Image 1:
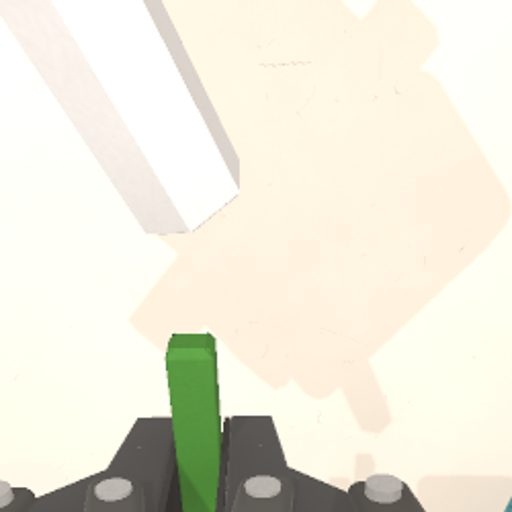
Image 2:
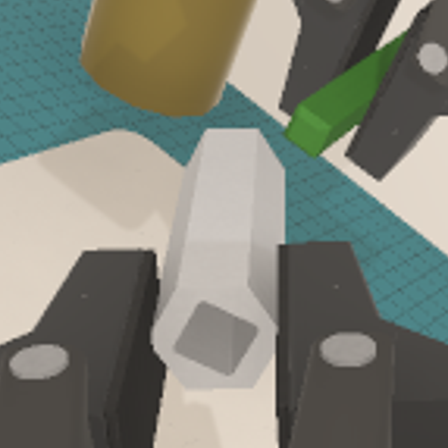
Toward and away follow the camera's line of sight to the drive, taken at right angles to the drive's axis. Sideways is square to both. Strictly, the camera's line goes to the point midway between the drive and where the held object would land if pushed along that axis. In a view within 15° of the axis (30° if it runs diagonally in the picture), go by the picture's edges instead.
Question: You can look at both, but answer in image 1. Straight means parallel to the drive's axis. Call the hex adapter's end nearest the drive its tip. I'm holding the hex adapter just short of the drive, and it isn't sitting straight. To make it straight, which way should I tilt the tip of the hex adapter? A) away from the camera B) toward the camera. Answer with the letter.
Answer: B

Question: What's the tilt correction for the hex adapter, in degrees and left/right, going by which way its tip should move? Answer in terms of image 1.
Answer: 25° left

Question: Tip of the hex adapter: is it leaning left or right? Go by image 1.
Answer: Right.

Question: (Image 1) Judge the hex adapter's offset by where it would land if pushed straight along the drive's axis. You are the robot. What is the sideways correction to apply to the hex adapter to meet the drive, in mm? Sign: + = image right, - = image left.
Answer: -1.9 mm

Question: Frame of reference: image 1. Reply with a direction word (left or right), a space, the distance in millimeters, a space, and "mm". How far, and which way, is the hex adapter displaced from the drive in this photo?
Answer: right 1.9 mm
